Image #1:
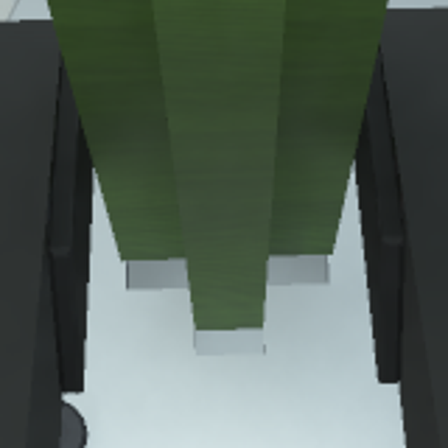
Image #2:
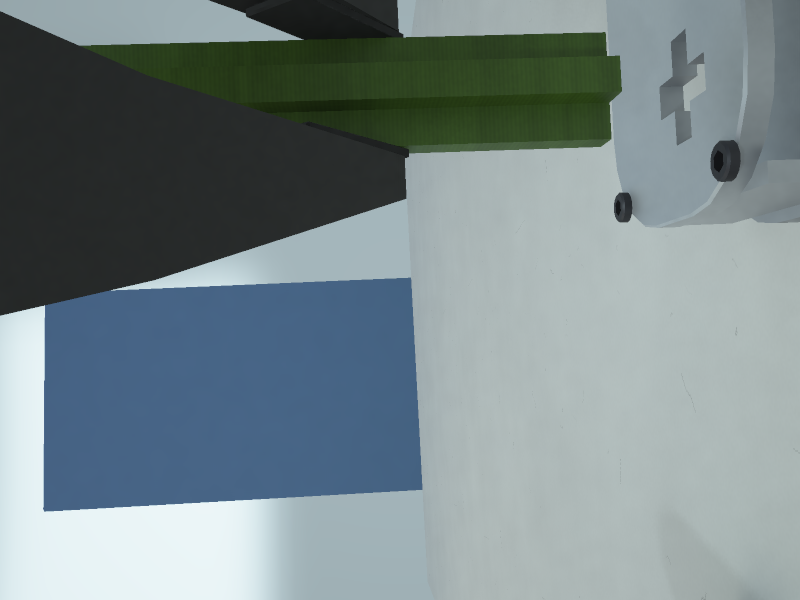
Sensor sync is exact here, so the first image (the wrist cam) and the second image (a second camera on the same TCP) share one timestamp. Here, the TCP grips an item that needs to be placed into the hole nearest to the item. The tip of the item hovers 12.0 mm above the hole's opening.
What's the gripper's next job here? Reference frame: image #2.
It's lined up and straight, so slide it straight in.
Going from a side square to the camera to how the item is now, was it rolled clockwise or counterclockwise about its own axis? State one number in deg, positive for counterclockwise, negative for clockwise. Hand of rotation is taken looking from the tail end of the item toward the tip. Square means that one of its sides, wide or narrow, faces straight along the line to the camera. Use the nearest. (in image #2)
16
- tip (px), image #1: (225, 224)
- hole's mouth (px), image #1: (226, 253)
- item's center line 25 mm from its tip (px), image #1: (223, 147)
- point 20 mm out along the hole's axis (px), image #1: (225, 201)
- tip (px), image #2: (603, 90)
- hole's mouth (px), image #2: (681, 88)
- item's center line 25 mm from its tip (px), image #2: (437, 95)
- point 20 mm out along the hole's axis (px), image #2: (550, 92)
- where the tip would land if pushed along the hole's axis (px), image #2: (681, 88)
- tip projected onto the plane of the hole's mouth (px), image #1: (226, 253)
